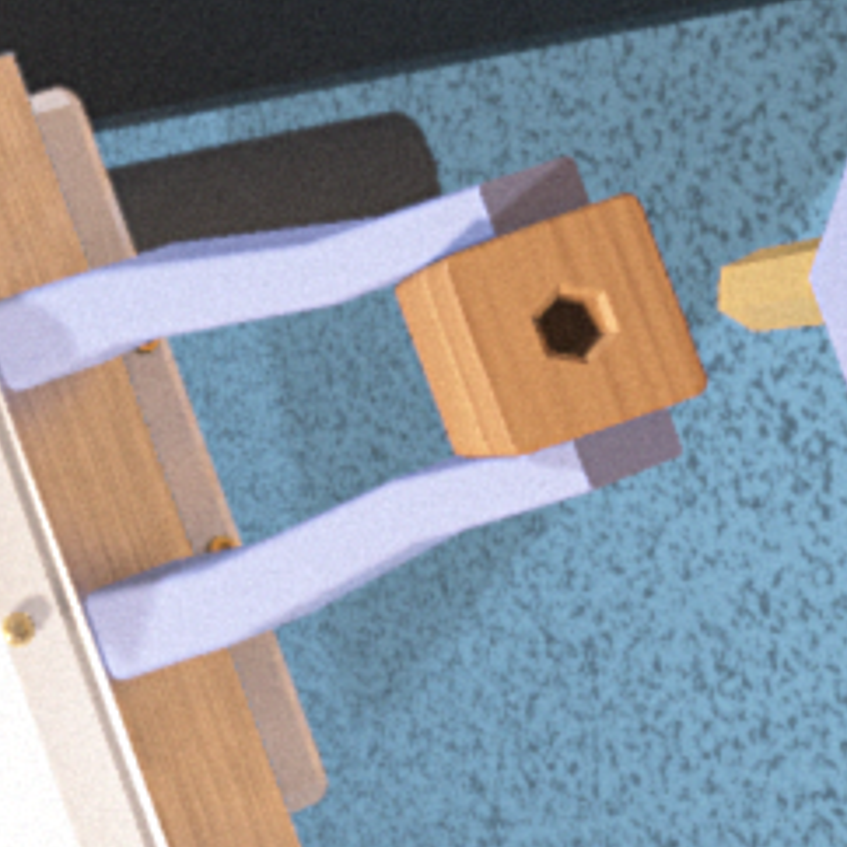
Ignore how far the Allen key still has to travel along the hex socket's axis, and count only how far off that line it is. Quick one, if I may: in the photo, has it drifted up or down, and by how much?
Down, 1.0 mm
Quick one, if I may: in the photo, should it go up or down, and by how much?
Up, 1.0 mm
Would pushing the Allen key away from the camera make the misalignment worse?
Yes
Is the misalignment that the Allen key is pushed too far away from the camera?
Yes
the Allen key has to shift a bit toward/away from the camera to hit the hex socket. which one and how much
toward, 3.7 mm
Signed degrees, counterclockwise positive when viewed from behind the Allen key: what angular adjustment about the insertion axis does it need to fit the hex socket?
+22
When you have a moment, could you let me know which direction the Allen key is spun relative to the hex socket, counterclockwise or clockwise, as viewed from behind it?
Clockwise
